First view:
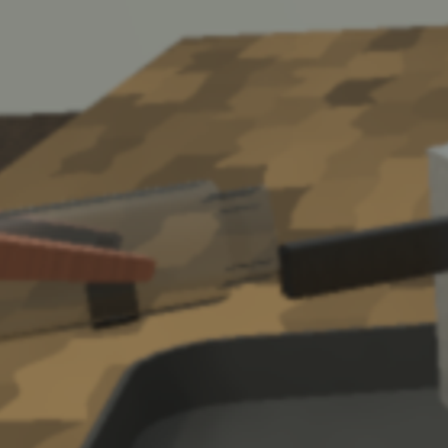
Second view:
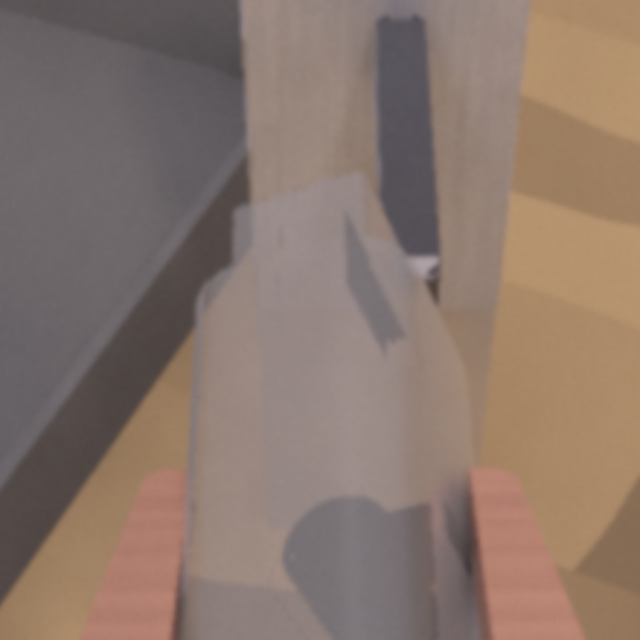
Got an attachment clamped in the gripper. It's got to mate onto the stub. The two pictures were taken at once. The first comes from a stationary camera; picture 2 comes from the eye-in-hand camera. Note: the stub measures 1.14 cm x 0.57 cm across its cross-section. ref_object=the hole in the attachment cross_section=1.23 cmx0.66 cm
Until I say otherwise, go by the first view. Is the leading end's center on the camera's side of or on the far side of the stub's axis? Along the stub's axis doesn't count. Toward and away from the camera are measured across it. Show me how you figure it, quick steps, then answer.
The first view: leading end at [266, 232], stub at [281, 273]
The second view: leading end at [332, 257], stub at [411, 309]
Let g be the gap along the axis, d the offset away from the first view's camera, and s the offset downward in the first view
s ≈ -9.0 mm
In the first view it looks 1.8 mm out along the axis: 0.96 g + 0.29 d = 1.8
In the second view it looks -7.3 mm across the axis (right is positive): -0.98 d + 0.18 s = -7.3
Solving: g = 0.1 mm, d = 5.8 mm
Final answer: far side
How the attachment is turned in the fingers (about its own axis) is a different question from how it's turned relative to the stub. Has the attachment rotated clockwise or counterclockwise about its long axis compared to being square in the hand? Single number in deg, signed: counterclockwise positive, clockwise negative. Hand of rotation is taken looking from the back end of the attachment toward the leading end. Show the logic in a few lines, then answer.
Across its leading end, its midline runs from [259, 189] to [274, 276]
Square in the fingers, that would run from [264, 189] to [269, 275]
So it's rolled about 21° counterclockwise
Final answer: 21
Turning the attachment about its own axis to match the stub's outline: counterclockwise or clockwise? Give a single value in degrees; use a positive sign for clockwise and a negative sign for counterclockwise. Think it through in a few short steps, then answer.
Across its leading end, its midline runs from [259, 189] to [274, 276]
Matched to the stub, that would run from [264, 189] to [269, 275]
So it's rolled about 21° counterclockwise
Final answer: 21
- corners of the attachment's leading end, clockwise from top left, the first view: [250, 195], [267, 184], [282, 271], [265, 280]
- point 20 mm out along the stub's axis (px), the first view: [188, 289]
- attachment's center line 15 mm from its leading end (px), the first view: [198, 244]
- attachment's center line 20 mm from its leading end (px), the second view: [334, 412]
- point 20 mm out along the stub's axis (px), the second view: [418, 462]
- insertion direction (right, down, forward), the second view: [0.01, -0.79, 0.62]
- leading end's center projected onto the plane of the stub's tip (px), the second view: [332, 256]
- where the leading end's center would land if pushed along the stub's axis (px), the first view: [267, 232]
